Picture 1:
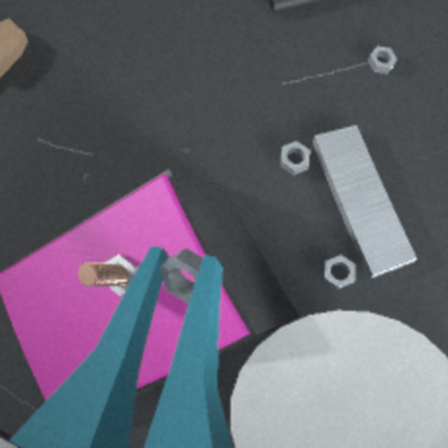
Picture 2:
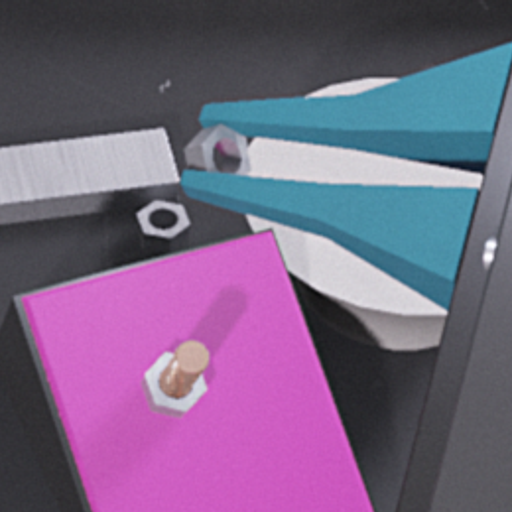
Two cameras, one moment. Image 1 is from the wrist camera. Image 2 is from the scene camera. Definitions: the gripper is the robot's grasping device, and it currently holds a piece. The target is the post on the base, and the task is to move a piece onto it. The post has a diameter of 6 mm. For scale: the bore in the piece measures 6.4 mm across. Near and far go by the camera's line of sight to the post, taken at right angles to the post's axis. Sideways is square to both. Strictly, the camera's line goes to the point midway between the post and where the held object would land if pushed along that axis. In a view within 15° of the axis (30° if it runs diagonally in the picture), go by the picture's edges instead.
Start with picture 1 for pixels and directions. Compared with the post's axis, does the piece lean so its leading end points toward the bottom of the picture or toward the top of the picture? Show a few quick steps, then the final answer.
Leading end at [192, 269]
10 mm back along its center line: [170, 293]
If it were straight, that would be at [170, 270]
The difference has a component of 23.2 px toward the bottom of the picture
At about 5.05 px/mm, that's 23.2 / 5.05 = 4.6 mm
Its back end leans asin(4.6 / 10) = 27° that way, so its leading end points toward the top of the picture
Final answer: up
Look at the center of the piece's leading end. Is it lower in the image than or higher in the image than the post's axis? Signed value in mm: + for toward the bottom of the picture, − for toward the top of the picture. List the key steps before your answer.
Leading end at [192, 269], post at [86, 274]
Gap along the axis ≈ 5.4 mm
Pushed straight on, it lands at [203, 269]
Its miss has a component of 5.0 px toward the top of the picture
Scale that way ≈ 4.3 px/mm
Offset = 5.0 / 4.3 = 1.2 mm
Final answer: -1.2
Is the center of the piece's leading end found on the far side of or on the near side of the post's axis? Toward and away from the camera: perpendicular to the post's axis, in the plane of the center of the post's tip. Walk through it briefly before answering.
Picture 1: leading end at [192, 269], post at [86, 274]
Picture 2: leading end at [208, 162], post at [192, 356]
Let g be the gap along the axis, d the offset away from picture 1's camera, and s the offset downward in picture 1
s ≈ -1.2 mm
In picture 1 it looks -22.8 mm out along the axis: 0.61 g + 0.79 d + 0.01 s = -22.8
In picture 2 it looks 28.8 mm out along the axis: 0.36 g - 0.83 d + 0.42 s = 28.8
Solving: g = 5.4 mm, d = -33.0 mm
Final answer: near side
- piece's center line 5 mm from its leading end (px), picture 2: [226, 157]
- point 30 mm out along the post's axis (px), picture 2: [231, 298]
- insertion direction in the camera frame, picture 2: [-0.15, 0.24, 0.96]
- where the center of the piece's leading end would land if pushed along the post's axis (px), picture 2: [201, 174]
